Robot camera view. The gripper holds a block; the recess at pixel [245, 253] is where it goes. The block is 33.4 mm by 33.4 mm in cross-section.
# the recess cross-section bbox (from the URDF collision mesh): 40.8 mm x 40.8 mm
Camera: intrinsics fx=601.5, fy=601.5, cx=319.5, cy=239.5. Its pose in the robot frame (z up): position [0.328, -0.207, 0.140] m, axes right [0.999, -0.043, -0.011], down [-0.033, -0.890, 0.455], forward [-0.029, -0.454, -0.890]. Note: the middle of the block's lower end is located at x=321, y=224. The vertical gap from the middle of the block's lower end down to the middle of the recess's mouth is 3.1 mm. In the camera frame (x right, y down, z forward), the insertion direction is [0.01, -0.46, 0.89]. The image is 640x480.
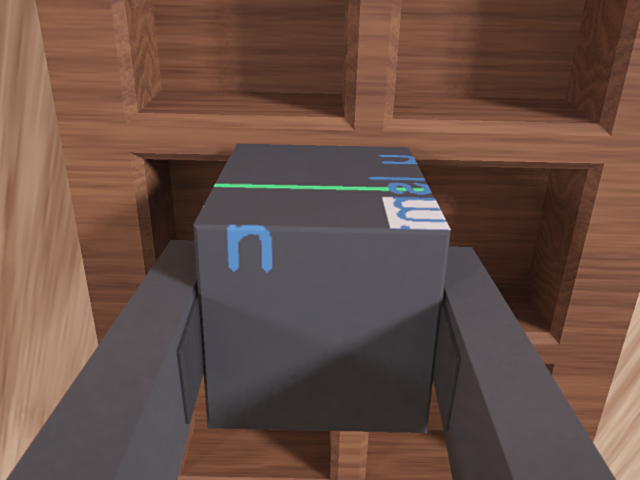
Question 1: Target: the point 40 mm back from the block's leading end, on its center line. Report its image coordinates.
x=319, y=326

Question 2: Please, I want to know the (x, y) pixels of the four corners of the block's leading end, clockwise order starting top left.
x=239, y=145, x=405, y=149, x=394, y=295, x=244, y=291

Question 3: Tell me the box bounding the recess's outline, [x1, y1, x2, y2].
[140, 162, 342, 332]

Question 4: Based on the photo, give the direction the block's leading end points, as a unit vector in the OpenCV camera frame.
[0.01, -0.40, 0.92]

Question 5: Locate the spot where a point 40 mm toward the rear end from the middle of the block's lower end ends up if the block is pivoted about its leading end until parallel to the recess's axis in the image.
x=318, y=341

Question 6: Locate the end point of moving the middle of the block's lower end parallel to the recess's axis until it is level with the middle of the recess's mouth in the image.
x=321, y=217

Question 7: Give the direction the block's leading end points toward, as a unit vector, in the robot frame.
[-0.01, -0.06, -1.00]

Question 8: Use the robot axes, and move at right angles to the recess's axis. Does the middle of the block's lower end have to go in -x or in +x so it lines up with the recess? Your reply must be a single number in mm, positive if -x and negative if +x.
16.8

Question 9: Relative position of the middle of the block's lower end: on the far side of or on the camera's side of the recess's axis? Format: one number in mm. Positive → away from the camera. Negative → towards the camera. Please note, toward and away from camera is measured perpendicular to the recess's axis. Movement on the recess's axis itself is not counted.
-11.1

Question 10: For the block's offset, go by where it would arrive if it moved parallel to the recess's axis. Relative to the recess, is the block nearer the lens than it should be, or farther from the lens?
Nearer

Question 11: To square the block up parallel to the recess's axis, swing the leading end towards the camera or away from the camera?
towards

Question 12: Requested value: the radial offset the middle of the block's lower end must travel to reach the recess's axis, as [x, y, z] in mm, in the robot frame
[-16.8, -7.9, 0.0]
